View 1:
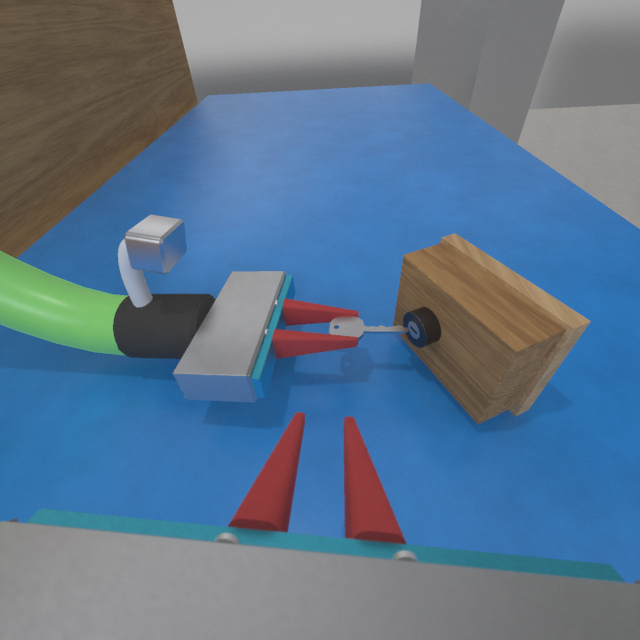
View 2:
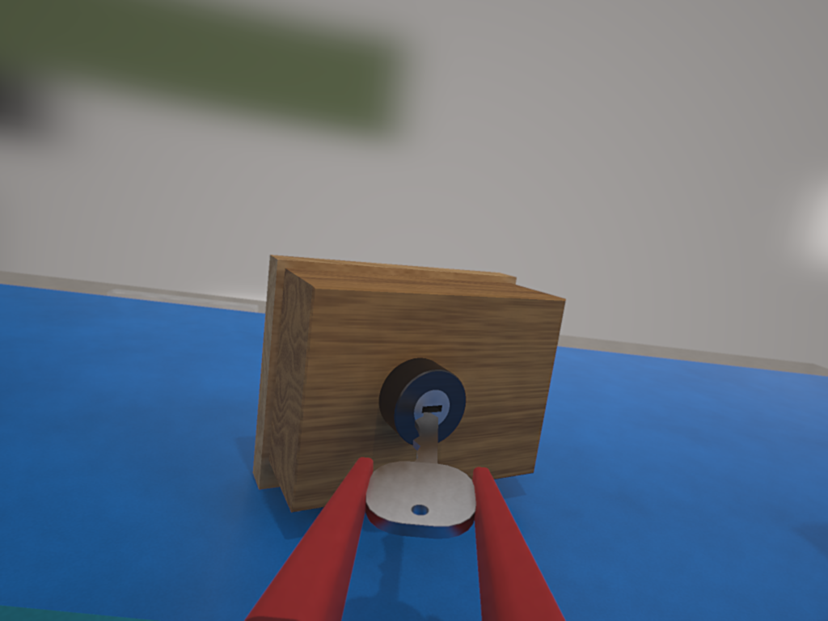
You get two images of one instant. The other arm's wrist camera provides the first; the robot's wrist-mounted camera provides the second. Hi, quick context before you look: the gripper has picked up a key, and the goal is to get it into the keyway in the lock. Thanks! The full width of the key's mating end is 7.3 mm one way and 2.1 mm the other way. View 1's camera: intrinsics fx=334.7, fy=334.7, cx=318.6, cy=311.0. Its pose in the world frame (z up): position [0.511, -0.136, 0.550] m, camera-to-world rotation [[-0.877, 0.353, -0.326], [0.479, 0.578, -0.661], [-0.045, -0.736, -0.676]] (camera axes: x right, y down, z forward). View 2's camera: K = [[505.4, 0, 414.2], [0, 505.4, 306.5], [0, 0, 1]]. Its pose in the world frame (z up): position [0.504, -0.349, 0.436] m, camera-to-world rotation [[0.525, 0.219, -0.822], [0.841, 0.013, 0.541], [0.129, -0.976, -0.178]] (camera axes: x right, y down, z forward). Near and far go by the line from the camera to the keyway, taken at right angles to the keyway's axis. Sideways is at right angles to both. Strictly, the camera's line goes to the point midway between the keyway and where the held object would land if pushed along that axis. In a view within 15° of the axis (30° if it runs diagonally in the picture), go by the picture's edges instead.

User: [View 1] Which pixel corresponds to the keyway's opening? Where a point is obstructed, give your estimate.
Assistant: [413, 330]

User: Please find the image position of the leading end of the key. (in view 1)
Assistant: [408, 329]

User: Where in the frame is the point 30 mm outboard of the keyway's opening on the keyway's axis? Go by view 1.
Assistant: [377, 344]

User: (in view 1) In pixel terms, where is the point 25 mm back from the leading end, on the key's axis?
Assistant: [373, 329]

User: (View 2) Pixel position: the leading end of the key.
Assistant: [426, 415]

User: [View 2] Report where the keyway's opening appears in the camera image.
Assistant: [432, 409]

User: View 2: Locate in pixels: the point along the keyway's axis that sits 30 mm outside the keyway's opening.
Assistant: [484, 451]

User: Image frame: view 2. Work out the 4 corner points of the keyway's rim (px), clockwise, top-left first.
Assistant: [422, 406], [442, 404], [441, 411], [421, 413]

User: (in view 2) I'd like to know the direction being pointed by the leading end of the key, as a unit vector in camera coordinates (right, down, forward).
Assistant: [0.05, -0.22, 0.97]

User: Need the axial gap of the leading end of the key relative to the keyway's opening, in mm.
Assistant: 2.2

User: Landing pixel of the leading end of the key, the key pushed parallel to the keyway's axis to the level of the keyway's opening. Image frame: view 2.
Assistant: [423, 412]

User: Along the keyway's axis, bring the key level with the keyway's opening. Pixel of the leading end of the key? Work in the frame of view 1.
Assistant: [411, 328]

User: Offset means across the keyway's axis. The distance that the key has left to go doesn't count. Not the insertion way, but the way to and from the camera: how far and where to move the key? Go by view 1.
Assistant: 2.7 mm closer to the camera

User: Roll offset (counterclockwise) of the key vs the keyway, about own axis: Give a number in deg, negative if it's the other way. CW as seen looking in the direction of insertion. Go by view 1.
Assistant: 5

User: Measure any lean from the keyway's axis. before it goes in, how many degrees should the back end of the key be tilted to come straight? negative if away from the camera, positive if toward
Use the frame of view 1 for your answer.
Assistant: +21°

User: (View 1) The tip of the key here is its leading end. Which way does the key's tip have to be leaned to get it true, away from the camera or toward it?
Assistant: Away

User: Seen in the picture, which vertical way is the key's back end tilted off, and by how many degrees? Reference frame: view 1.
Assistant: Up, 22°

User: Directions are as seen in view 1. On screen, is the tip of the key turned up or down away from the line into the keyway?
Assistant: down

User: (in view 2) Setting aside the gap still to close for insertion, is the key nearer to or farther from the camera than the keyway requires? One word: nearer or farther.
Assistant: nearer

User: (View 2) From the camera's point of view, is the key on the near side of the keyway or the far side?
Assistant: The near side.
